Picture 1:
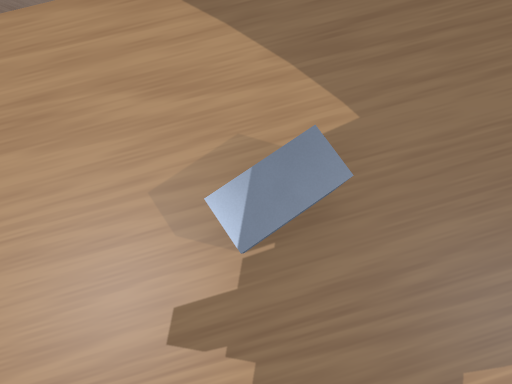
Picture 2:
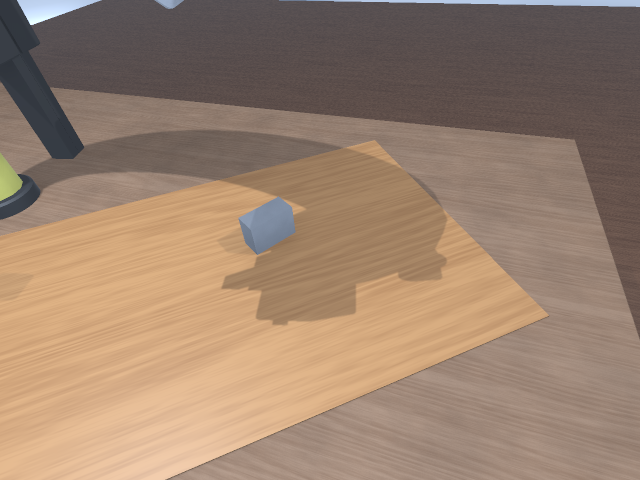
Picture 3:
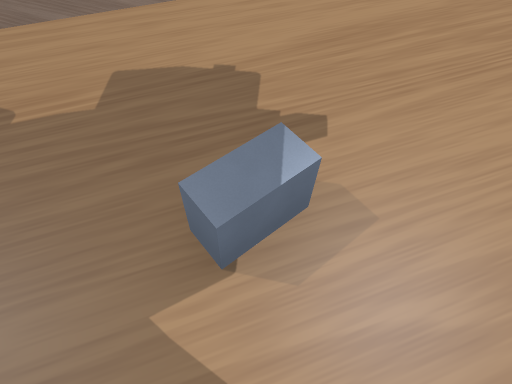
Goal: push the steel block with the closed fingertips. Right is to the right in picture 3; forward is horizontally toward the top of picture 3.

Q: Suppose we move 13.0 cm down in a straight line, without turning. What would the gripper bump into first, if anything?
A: Nothing
